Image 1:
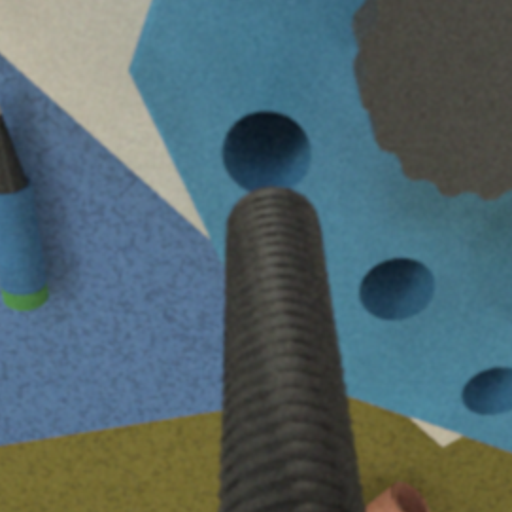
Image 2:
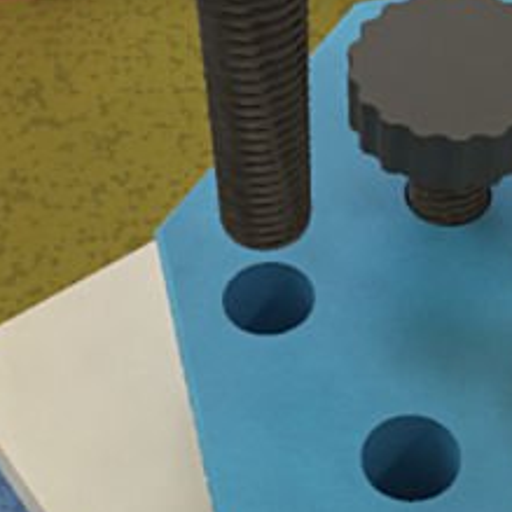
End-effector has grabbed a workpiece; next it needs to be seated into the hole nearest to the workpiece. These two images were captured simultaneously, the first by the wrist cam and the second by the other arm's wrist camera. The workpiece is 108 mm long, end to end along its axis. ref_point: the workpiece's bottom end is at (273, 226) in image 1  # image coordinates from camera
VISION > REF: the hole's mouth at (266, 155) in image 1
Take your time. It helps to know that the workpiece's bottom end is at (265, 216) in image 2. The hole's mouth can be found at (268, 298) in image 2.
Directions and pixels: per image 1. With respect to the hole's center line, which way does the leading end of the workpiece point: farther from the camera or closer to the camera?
Closer

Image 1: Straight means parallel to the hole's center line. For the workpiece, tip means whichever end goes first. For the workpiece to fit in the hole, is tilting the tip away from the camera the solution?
Yes

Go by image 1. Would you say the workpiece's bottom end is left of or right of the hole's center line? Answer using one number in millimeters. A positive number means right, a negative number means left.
1.6

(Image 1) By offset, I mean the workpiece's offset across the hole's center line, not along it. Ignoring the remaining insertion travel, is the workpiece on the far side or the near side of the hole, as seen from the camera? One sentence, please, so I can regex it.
It is on the far side.
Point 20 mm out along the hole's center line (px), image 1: (266, 195)
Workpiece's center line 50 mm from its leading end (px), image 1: (284, 404)
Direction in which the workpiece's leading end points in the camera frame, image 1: [-0.07, -0.68, 0.73]
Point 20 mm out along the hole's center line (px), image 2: (262, 243)
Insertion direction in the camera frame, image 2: [0.01, 0.59, 0.81]
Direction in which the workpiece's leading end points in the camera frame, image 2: [-0.03, 0.56, 0.83]
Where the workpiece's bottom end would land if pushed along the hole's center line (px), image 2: (274, 303)
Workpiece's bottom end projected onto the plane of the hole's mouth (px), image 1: (273, 160)

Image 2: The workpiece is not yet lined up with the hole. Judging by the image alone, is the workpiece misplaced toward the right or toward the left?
Toward the right

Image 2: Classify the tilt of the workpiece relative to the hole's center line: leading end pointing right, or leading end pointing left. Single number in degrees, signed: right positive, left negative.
-1
